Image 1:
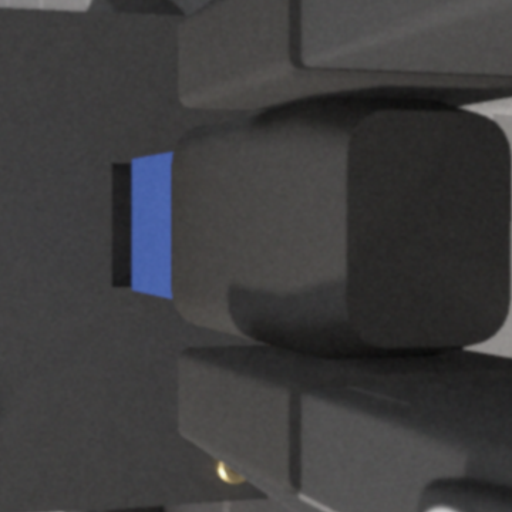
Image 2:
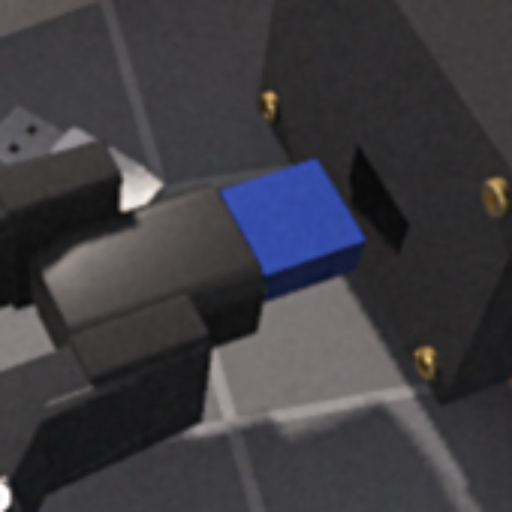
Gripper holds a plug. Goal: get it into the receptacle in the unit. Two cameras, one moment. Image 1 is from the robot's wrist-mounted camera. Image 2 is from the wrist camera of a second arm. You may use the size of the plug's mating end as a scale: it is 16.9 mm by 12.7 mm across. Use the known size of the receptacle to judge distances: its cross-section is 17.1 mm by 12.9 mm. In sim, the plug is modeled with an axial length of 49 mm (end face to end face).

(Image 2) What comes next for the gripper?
It's lined up and straight, so push it straight in.
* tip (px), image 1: (177, 224)
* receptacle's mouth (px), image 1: (155, 224)
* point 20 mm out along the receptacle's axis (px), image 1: (221, 224)
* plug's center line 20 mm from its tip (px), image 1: (251, 225)
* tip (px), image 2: (335, 223)
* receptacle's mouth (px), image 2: (375, 208)
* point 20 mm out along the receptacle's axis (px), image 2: (264, 248)
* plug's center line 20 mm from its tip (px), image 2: (222, 262)
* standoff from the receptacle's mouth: 7.4 mm
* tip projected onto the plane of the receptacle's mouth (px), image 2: (375, 208)
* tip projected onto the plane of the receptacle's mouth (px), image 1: (155, 224)
